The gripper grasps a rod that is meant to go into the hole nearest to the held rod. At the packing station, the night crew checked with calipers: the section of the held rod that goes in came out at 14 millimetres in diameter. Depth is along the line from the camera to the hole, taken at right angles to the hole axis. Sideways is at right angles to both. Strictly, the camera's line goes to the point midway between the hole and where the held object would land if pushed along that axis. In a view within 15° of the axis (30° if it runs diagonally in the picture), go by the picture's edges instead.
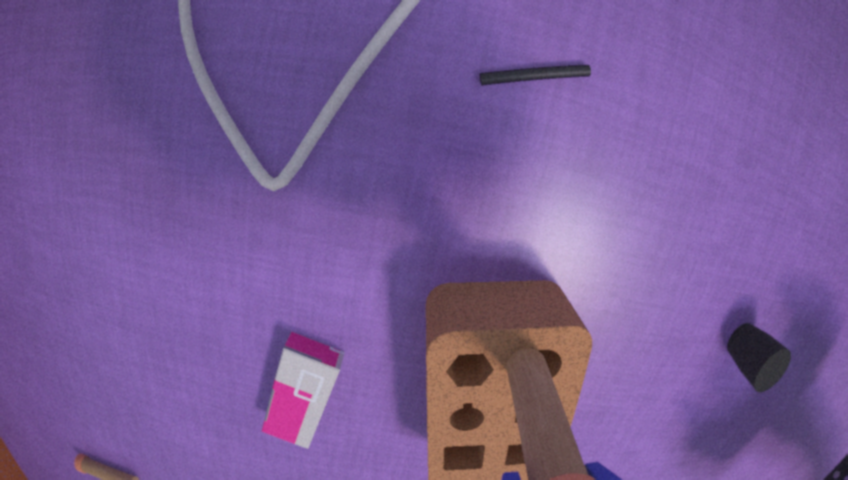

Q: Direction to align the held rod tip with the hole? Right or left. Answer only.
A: right
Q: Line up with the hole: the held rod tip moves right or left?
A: right
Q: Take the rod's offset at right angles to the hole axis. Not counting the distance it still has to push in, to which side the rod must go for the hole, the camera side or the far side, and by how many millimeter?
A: To the far side, 5 mm.
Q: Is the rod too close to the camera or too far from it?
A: Too close
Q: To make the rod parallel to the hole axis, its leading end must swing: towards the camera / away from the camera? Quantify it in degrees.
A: towards, 9°
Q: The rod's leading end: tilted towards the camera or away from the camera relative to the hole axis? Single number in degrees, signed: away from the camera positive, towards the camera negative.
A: 9
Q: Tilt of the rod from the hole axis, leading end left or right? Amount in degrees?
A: right, 1°
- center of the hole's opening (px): (541, 366)
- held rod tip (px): (526, 366)
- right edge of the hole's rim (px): (561, 358)
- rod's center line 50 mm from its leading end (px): (554, 464)
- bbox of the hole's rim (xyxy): [519, 349, 561, 383]
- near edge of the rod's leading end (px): (520, 350)
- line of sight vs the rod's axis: 32°
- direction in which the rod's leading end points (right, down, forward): [0.08, -0.23, 0.97]
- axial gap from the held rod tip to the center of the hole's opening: 3 mm
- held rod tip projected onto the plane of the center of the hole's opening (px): (524, 361)
